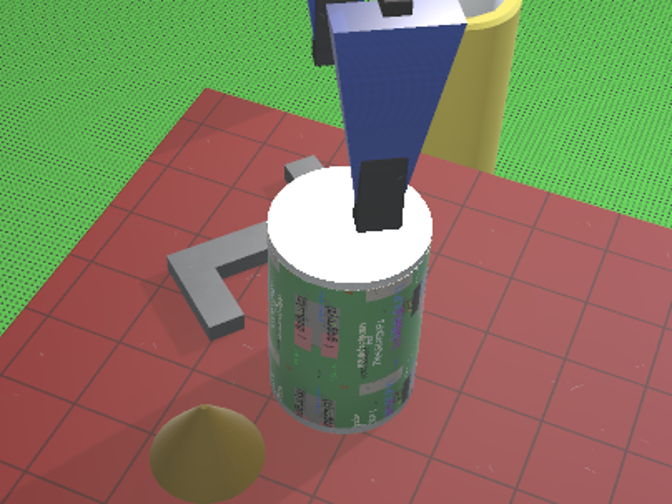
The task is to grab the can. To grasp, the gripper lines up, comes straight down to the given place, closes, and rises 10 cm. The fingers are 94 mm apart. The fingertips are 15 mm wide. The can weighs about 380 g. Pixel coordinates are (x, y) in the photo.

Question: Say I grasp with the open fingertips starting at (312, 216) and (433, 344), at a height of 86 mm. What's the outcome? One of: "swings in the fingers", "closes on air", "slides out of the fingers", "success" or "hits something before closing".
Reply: hits something before closing
